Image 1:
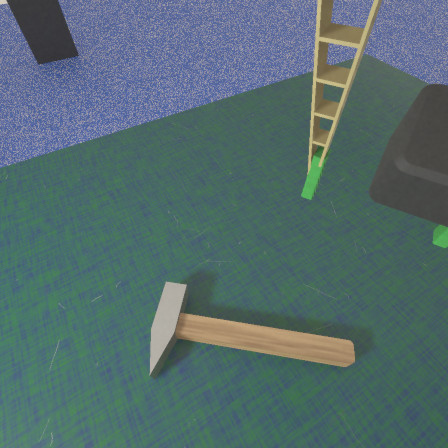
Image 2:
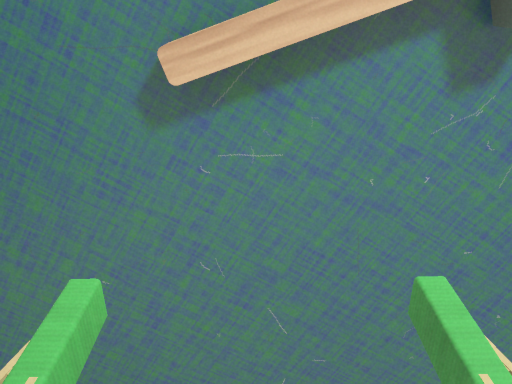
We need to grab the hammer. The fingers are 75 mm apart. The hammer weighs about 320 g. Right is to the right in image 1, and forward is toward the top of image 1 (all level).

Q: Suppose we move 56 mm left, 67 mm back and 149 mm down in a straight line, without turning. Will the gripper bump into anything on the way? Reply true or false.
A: true
